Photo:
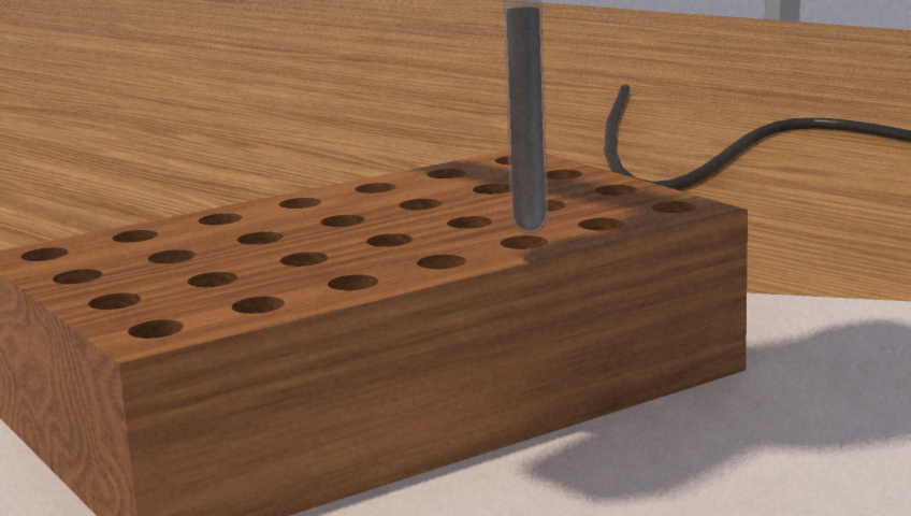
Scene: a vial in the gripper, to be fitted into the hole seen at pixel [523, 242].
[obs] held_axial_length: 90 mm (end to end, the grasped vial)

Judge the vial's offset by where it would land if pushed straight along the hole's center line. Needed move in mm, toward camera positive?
-13.7 mm

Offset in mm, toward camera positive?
13.7 mm

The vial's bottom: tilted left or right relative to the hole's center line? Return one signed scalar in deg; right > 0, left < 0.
0

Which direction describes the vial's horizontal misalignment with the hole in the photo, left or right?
Right

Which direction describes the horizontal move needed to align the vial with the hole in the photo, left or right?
Left
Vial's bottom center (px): (529, 233)
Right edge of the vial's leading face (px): (538, 232)
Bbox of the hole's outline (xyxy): [500, 235, 547, 249]
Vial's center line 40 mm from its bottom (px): (524, 55)
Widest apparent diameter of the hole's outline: 48 px
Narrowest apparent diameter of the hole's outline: 14 px
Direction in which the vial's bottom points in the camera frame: [0.05, 0.96, 0.29]
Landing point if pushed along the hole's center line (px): (530, 259)
